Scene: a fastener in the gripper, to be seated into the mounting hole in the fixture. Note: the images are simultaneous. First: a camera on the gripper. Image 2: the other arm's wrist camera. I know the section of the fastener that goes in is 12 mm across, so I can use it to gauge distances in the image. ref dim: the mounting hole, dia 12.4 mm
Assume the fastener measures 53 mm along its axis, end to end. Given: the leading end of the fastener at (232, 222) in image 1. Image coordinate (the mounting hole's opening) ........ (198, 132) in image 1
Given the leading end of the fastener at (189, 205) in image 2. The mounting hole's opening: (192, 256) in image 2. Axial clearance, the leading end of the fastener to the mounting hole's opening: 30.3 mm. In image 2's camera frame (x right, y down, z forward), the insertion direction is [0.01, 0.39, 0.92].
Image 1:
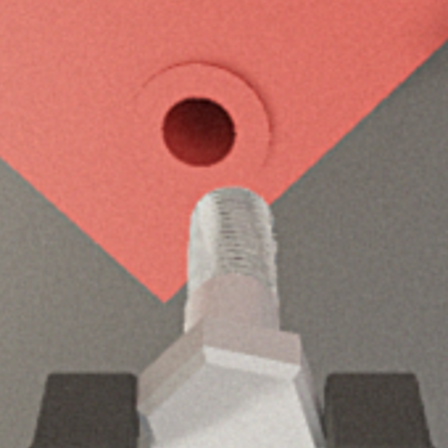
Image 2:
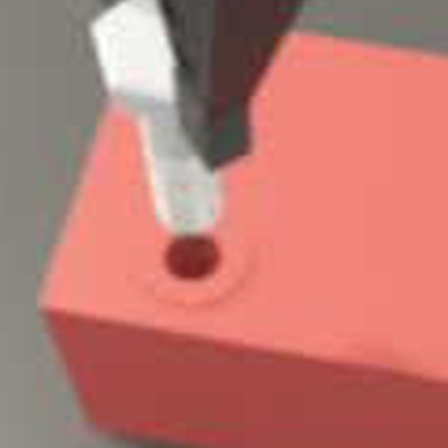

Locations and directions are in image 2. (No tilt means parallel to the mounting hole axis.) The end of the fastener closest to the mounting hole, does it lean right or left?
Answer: It leans left.

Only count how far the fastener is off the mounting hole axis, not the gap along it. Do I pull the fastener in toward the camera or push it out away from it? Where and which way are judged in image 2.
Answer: Push it out away from the camera, 9.7 mm.

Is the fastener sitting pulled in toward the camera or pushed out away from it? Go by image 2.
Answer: Pulled in toward the camera, 9.7 mm.

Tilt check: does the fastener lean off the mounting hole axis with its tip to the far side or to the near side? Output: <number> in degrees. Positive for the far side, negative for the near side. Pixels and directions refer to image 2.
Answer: 8

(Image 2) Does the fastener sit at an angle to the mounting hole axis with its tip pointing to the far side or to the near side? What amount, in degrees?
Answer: 8° to the far side
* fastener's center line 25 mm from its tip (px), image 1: (232, 308)
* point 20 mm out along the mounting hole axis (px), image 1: (177, 180)
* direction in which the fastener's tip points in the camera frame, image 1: [0.00, -0.39, 0.92]
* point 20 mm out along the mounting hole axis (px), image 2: (179, 197)
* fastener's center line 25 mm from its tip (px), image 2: (178, 134)
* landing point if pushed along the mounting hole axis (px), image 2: (209, 294)
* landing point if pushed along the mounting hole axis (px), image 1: (258, 143)

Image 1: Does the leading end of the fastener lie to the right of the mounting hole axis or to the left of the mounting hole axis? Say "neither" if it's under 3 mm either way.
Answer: right

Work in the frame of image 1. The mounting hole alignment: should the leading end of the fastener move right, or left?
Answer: left
